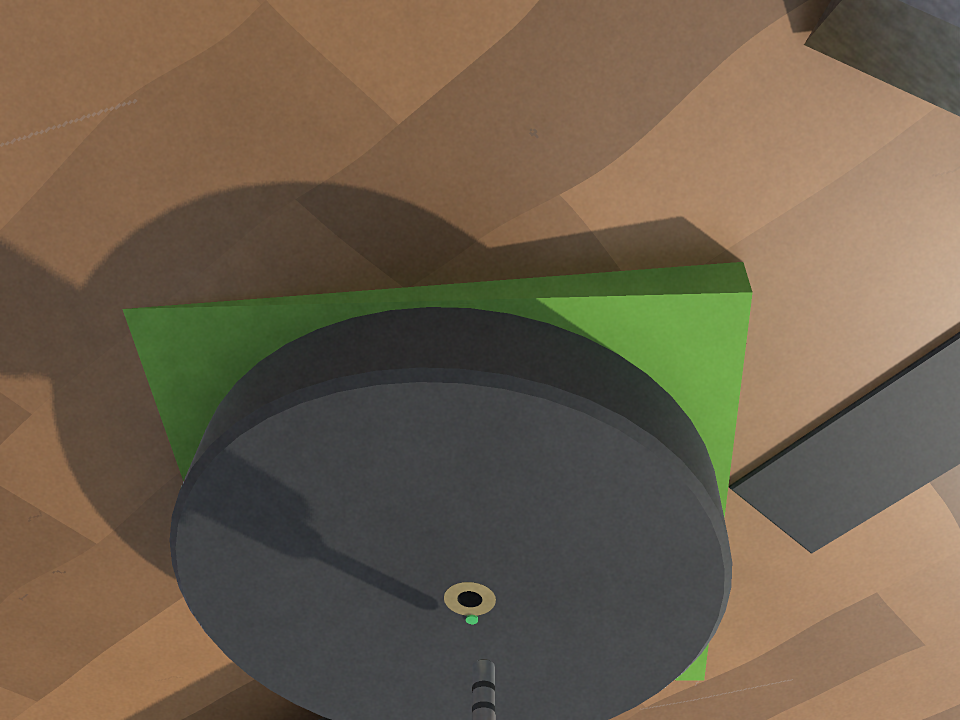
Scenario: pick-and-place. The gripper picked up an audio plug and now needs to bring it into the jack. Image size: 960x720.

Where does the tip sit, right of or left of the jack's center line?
right
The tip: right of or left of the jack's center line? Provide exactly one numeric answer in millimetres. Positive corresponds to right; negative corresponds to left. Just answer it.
2.9
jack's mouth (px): [469, 599]
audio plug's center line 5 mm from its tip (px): [483, 691]
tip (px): [483, 663]
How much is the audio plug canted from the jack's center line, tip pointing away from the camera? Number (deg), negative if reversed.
-2
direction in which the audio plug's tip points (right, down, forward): [0.00, -0.63, 0.78]
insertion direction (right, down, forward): [0.05, -0.60, 0.79]
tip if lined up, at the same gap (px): [467, 631]
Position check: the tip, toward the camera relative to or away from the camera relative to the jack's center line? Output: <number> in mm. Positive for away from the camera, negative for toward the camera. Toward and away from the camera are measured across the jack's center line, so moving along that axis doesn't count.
7.8
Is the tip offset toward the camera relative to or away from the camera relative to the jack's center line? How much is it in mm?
away, 7.8 mm
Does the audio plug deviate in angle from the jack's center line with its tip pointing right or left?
left
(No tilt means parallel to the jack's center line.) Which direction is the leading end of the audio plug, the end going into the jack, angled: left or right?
left
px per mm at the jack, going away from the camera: 4.1
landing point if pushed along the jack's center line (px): [485, 631]
